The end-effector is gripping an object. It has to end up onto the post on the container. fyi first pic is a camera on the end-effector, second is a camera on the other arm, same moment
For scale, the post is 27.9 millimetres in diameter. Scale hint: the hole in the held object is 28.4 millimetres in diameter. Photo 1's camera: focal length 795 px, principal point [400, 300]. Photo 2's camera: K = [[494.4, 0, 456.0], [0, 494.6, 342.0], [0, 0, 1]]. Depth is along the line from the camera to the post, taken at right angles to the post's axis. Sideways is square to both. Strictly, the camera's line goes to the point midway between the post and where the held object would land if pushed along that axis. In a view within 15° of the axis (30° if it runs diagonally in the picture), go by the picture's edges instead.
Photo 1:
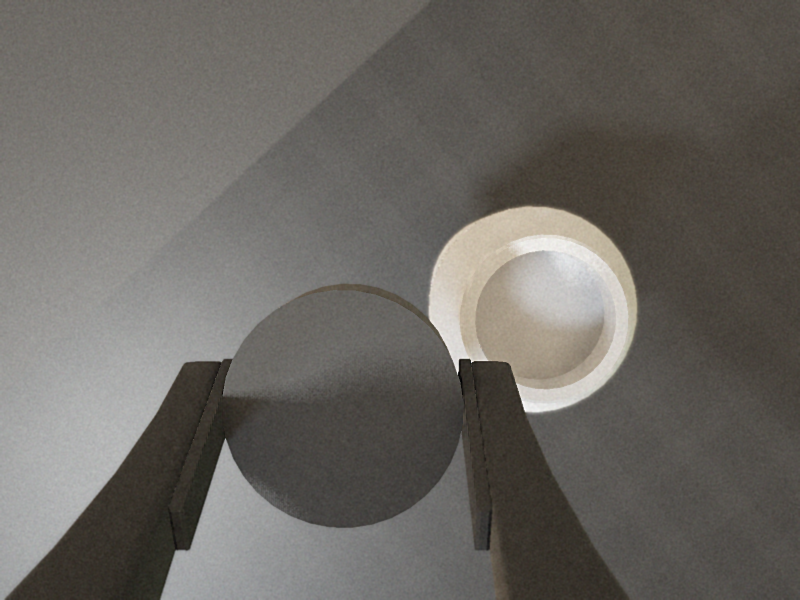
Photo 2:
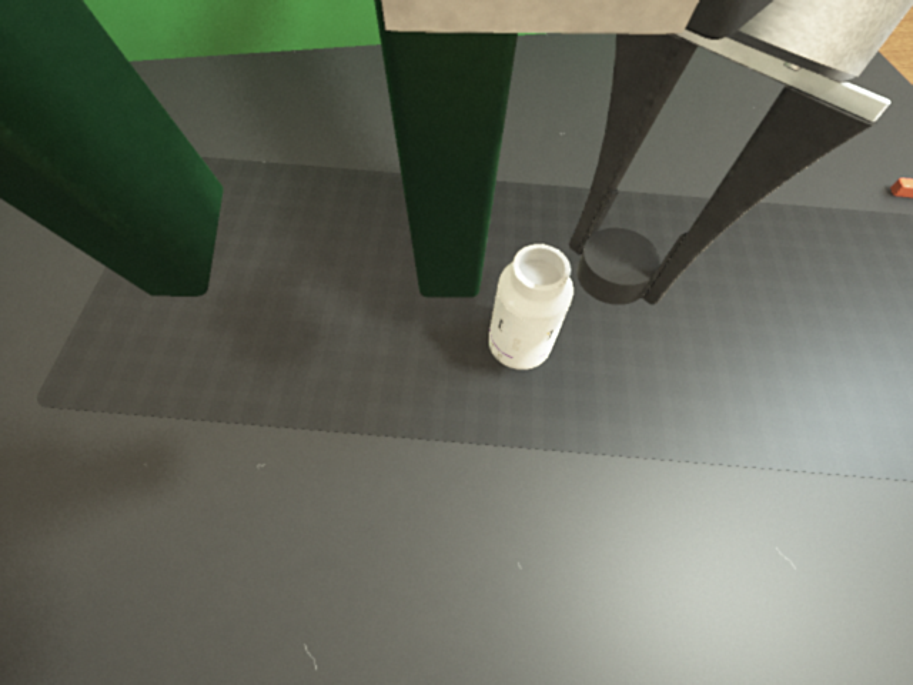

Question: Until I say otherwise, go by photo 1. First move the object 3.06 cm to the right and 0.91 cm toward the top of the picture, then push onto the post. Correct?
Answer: Not yet. Tilt the object's tail end 3 degrees to the left, pivoting on its leading end. Then make that move, and guide it straight on.
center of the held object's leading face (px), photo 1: [349, 389]
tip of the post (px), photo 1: [545, 320]
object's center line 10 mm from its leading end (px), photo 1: [344, 403]
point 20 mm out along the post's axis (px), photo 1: [564, 335]
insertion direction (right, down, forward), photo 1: [0.05, -0.08, 1.00]
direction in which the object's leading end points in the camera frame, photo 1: [0.00, -0.08, 1.00]
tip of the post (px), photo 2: [541, 266]
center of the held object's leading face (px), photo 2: [612, 276]
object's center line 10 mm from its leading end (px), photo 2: [618, 261]
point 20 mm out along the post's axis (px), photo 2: [550, 238]
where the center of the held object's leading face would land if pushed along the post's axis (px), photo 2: [603, 293]
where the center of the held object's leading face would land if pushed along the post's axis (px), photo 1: [358, 373]

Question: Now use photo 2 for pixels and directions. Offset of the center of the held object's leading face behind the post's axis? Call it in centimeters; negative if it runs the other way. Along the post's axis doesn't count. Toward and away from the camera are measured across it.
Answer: -0.32
